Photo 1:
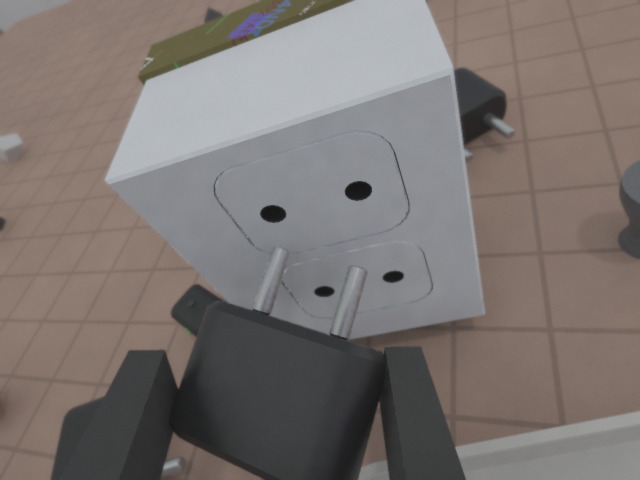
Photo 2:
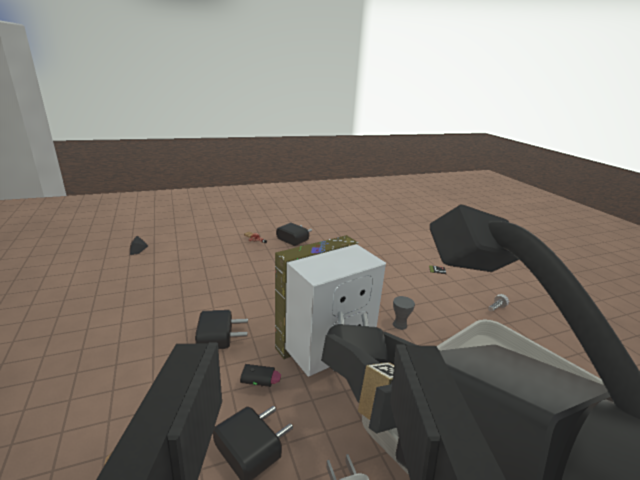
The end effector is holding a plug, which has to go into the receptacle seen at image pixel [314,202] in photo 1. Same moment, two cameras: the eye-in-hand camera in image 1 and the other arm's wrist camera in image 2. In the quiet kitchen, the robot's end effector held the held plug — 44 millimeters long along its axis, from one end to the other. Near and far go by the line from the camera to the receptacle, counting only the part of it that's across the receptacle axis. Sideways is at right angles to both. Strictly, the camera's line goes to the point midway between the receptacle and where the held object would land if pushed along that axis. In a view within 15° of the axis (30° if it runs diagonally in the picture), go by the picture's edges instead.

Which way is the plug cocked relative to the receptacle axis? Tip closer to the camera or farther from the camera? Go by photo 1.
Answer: Closer

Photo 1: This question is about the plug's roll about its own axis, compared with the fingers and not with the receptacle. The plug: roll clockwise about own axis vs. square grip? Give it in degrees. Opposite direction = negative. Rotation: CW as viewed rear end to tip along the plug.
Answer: -19

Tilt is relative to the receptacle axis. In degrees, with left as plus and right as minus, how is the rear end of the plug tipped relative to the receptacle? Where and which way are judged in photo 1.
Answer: +19°

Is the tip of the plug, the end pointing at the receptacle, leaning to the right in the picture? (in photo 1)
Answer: Yes

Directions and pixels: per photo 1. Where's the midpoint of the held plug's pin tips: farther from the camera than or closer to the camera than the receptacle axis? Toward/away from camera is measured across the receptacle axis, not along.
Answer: Farther

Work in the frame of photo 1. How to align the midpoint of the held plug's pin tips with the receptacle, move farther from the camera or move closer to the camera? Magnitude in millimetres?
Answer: Closer, 12 mm

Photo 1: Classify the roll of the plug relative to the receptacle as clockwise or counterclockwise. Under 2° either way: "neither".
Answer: Clockwise

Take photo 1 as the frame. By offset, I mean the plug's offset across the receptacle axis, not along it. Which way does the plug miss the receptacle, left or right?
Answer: right

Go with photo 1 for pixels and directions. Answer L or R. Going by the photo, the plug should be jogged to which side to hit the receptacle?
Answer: L
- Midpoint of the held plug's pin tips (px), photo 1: (319, 257)
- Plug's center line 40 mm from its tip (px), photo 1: (262, 440)
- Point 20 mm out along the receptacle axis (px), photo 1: (316, 282)
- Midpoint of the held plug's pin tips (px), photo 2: (352, 313)
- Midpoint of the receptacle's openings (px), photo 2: (352, 295)
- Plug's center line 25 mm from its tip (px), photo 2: (356, 342)
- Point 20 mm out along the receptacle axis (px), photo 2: (369, 309)
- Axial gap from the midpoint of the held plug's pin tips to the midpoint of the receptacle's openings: 5 mm
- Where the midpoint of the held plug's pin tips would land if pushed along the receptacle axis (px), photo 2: (347, 310)
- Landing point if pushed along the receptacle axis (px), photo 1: (318, 239)
